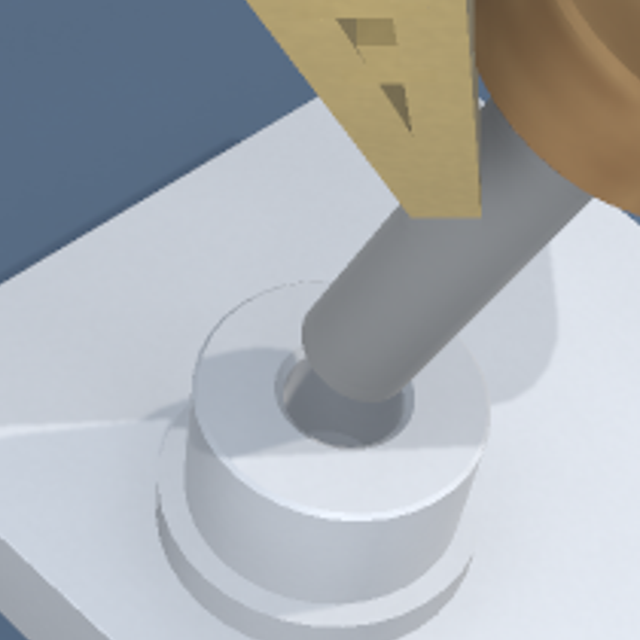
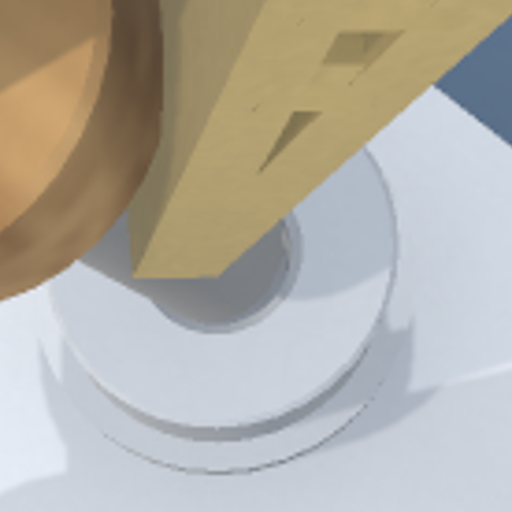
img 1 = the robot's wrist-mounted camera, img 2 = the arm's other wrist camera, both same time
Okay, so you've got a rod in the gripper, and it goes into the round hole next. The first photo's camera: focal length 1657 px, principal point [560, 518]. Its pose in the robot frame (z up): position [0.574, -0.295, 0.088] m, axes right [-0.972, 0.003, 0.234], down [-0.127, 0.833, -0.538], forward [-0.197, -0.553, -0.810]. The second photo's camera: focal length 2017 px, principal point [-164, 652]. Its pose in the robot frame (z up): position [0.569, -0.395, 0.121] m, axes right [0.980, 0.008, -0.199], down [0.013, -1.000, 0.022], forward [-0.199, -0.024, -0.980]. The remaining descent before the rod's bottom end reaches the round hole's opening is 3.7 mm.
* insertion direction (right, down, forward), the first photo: [-0.23, 0.54, 0.81]
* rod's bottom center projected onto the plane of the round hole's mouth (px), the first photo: [345, 383]
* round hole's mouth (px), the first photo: [345, 392]
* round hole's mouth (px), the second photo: [218, 252]
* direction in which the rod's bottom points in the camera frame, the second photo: [0.51, 0.05, 0.86]
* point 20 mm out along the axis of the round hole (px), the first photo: [384, 208]
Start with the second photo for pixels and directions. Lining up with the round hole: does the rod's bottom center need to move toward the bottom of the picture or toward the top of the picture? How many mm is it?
up, 1 mm
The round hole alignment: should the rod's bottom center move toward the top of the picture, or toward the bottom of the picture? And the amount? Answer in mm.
up, 1 mm
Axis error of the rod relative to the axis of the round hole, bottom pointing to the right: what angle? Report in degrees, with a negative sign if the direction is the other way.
19
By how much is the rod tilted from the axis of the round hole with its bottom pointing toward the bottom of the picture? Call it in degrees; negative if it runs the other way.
4
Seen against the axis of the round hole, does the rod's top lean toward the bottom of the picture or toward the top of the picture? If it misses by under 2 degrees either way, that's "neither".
up
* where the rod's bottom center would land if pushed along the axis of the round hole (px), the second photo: [218, 264]
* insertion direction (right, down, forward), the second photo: [0.20, -0.02, 0.98]
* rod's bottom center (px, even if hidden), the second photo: [218, 254]
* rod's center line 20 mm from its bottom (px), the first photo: [490, 204]
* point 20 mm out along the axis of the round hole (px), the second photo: [213, 188]
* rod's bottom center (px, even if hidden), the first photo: [352, 353]
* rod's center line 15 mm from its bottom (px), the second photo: [126, 195]
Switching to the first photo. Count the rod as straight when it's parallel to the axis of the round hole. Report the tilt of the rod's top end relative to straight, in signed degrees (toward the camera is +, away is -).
+2°
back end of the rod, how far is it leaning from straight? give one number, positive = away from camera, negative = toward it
-2°
